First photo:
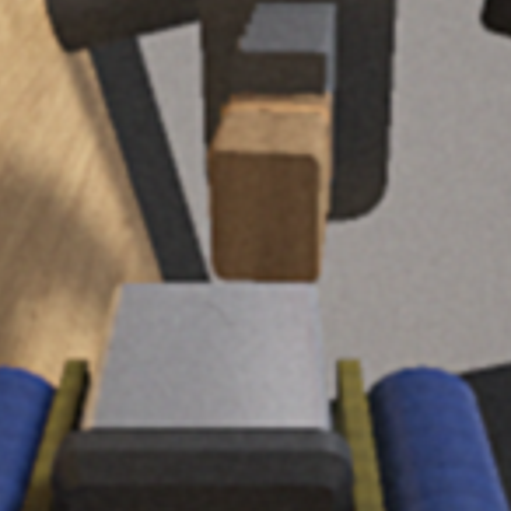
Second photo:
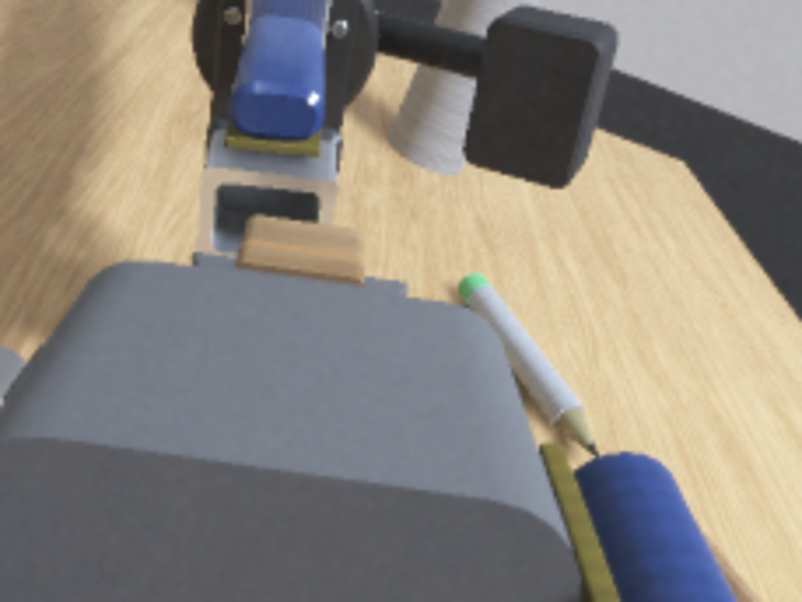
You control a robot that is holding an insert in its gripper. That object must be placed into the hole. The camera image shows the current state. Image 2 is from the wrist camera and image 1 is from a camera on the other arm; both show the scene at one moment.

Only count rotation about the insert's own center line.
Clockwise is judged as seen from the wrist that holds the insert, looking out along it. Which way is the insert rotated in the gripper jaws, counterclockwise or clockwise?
clockwise
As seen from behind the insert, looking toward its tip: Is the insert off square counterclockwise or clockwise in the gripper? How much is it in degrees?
clockwise, 7 degrees
